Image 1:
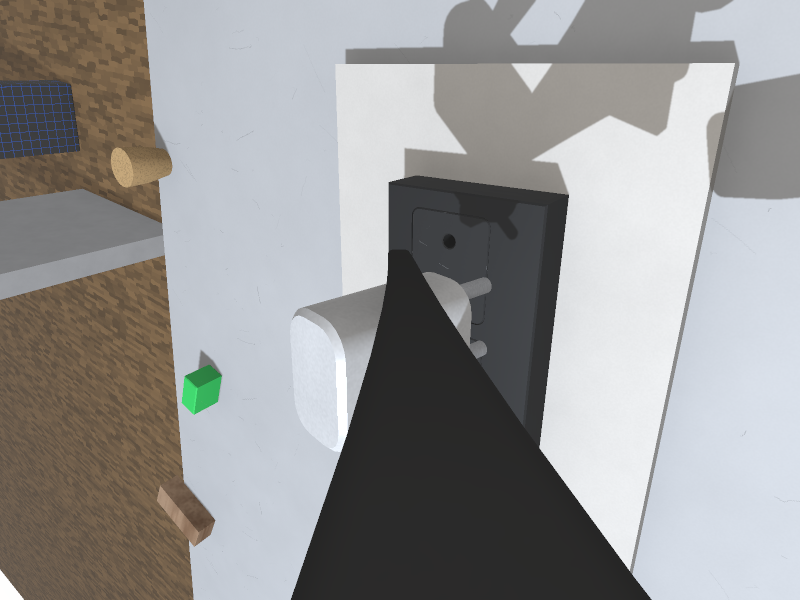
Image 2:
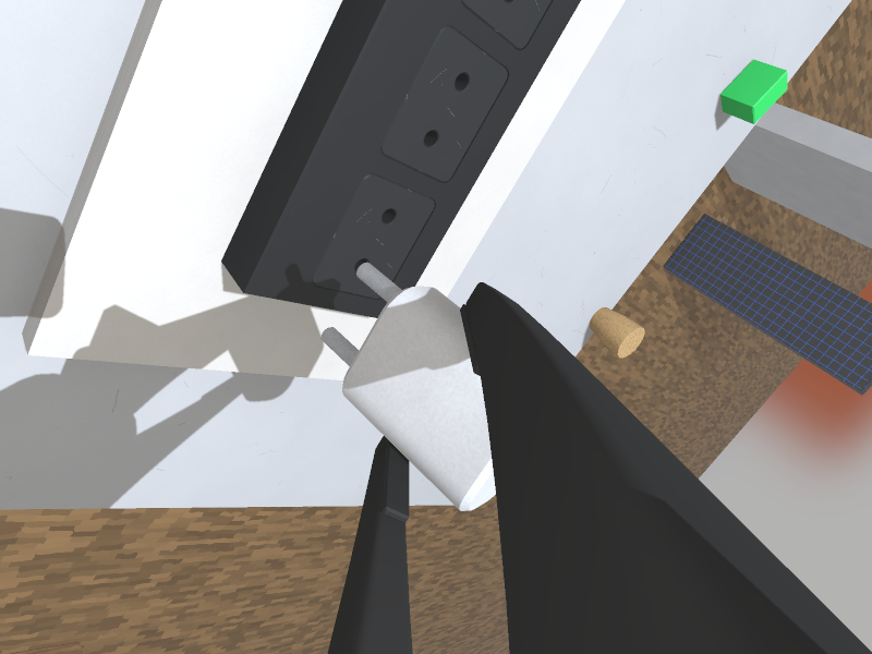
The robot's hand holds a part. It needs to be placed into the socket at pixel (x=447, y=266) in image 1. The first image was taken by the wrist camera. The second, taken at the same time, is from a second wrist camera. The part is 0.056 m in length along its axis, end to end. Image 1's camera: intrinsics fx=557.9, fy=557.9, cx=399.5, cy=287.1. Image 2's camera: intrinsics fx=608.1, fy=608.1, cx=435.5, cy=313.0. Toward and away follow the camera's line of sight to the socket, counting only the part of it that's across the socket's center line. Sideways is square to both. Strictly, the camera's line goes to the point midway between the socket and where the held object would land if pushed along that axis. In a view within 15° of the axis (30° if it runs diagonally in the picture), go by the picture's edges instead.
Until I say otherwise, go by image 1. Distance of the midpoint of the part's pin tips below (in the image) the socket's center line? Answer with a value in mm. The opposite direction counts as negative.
20
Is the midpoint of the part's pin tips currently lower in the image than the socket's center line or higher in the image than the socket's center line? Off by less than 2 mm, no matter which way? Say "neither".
Lower
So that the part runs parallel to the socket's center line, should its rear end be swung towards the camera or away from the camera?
Towards
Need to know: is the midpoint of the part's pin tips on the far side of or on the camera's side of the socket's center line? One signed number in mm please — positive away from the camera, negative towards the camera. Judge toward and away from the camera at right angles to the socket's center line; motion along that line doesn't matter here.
-31
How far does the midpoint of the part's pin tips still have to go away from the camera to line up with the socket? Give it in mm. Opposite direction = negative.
31
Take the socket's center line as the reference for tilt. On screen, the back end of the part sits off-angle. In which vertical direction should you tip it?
Down
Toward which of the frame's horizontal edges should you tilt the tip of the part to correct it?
Toward the top edge
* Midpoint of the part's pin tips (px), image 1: (484,316)
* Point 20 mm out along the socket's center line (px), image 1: (417,281)
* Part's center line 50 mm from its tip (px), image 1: (335,374)
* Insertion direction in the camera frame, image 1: [0.58, -0.29, 0.76]
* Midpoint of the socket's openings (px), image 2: (375,241)
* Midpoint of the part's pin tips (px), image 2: (344,301)
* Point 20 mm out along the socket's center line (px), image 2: (408,272)
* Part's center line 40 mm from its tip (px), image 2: (462,405)
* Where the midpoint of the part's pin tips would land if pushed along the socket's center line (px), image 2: (276,224)
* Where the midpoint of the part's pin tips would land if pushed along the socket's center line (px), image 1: (541,276)
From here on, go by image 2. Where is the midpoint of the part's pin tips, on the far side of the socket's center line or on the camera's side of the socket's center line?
Camera's side
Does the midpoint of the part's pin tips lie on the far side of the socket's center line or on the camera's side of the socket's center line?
Camera's side
